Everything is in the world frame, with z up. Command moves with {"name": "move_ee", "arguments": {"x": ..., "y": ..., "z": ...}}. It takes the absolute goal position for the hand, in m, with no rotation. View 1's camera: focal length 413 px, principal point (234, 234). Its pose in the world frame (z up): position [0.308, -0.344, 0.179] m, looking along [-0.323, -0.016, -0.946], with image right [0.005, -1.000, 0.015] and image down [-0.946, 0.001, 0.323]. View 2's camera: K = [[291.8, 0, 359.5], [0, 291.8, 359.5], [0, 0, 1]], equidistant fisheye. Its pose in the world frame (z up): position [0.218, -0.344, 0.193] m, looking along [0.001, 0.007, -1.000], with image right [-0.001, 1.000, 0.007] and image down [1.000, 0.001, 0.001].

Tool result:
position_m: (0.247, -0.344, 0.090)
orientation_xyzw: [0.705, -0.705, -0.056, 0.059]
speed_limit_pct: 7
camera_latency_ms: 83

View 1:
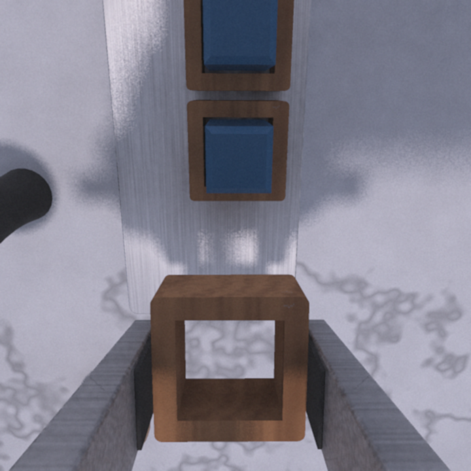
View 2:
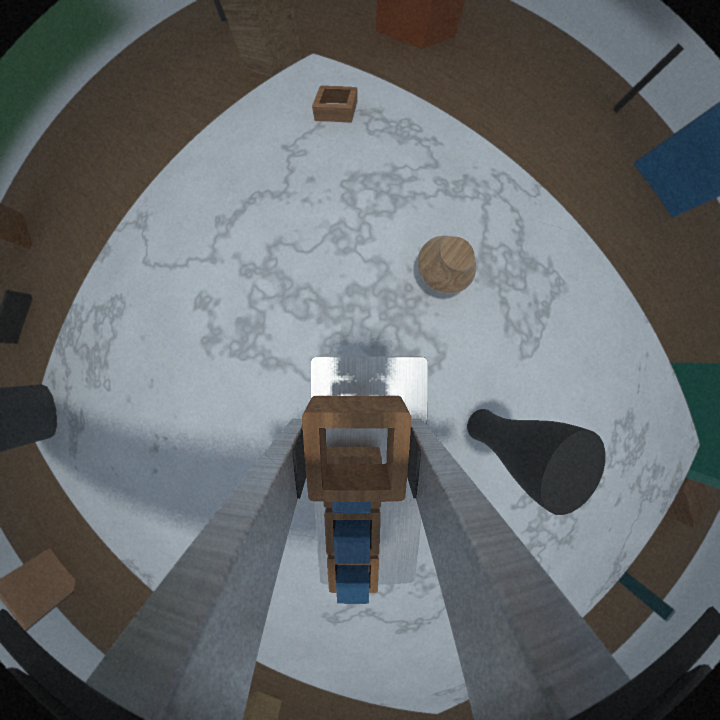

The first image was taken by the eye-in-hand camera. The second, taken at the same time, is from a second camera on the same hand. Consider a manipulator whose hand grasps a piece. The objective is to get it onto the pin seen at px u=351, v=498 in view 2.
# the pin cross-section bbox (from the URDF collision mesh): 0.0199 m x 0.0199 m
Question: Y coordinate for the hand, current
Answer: -0.344
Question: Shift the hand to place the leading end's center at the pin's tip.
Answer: {"name": "move_ee", "arguments": {"x": 0.288, "y": -0.347, "z": 0.061}}
